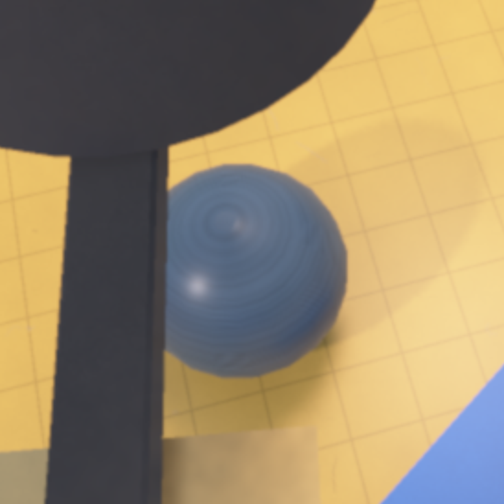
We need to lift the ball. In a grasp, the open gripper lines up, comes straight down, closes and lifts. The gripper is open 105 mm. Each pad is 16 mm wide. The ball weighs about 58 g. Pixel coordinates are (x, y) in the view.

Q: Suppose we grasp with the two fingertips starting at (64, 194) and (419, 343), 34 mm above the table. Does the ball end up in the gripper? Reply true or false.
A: true
